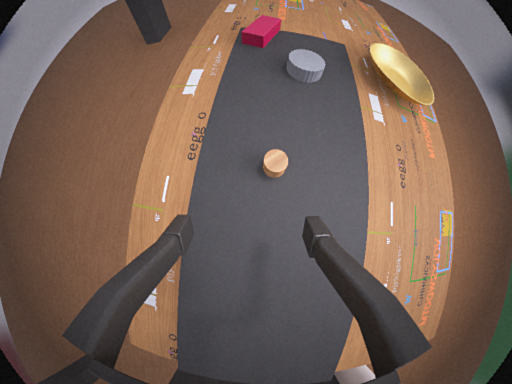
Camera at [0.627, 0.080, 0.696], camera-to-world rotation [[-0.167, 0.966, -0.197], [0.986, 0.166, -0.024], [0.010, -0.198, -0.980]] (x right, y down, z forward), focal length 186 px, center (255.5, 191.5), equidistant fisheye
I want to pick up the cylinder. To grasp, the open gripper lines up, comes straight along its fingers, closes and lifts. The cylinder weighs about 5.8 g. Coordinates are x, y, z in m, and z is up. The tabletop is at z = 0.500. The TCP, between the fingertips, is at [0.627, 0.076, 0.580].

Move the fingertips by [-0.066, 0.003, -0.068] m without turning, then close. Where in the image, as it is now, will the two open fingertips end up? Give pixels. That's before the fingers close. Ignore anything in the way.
[230, 165] and [297, 166]

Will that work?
Yes

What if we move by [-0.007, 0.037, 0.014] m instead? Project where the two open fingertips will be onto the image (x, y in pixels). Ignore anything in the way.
[250, 226] and [365, 223]

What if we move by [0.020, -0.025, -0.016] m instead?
[165, 245] and [259, 250]

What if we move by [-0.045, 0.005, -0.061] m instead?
[226, 182] and [298, 183]

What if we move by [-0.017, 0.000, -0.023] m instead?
[206, 205] and [298, 206]
